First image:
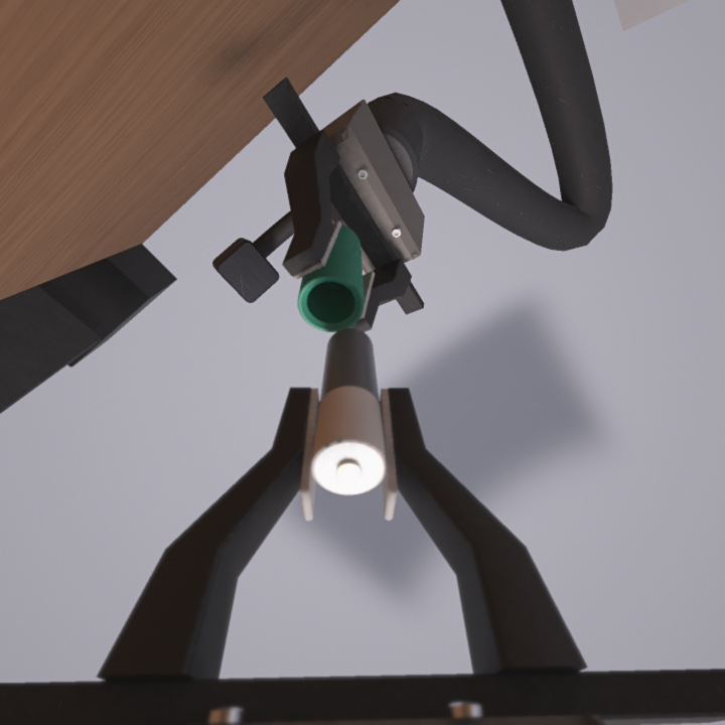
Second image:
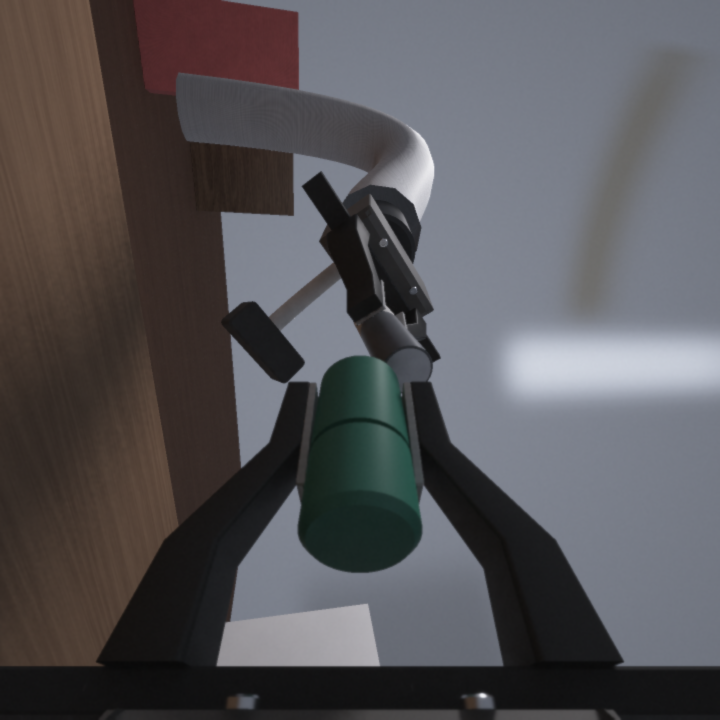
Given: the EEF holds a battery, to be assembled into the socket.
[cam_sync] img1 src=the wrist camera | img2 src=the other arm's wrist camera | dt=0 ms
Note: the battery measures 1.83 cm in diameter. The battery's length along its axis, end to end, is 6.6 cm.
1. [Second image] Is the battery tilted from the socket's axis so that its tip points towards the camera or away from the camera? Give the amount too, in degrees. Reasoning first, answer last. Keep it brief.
Tip at (407, 370)
50 mm back along its center line: (376, 325)
If it were straight, that would be at (395, 313)
The difference has a component of 8.8 px away from the camera
At about 1.99 px/mm, that's 8.8 / 1.99 = 4.4 mm
Its rear end leans asin(4.4 / 50) = 5° that way, so its tip points towards the camera
So: towards, 5°

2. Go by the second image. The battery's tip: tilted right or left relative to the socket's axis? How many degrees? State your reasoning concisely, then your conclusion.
Tip at (407, 370)
50 mm back along its center line: (376, 325)
If it were straight, that would be at (395, 313)
The difference has a component of 19.9 px left
At about 2.18 px/mm, that's 19.9 / 2.18 = 9.1 mm
Its rear end leans asin(9.1 / 50) = 10° that way, so its tip points right
So: right, 10°
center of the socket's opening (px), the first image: (330, 305)
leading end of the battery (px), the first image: (350, 349)
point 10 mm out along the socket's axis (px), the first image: (329, 320)
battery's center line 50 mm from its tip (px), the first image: (349, 429)
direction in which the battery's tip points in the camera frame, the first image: [-0.03, -0.48, 0.88]
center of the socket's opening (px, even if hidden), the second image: (360, 388)
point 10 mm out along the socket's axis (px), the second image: (360, 372)
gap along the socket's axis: 8.2 mm
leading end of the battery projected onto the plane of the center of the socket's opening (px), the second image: (410, 384)
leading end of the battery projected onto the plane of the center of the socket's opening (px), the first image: (350, 336)
